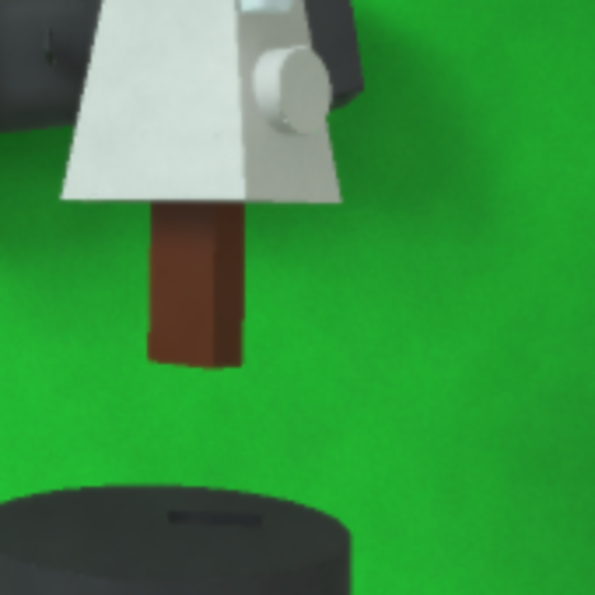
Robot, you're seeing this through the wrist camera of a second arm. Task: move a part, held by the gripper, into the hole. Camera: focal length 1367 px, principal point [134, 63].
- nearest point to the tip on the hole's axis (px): [217, 365]
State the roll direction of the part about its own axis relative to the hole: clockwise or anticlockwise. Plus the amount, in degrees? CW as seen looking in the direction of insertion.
40° clockwise
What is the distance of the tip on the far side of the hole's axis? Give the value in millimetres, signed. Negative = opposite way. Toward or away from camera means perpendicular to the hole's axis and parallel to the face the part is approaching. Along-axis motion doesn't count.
+0.1
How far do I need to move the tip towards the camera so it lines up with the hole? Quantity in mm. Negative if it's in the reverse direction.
+0.1
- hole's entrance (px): [215, 518]
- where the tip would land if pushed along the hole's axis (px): [192, 517]
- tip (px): [194, 364]
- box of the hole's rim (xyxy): [165, 510, 263, 526]
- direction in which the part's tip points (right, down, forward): [-0.02, 0.99, -0.12]
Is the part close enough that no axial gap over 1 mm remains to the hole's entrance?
no
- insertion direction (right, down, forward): [-0.02, 1.00, -0.09]
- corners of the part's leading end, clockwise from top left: [149, 362], [179, 360], [241, 366], [211, 369]
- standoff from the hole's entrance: 13.9 mm
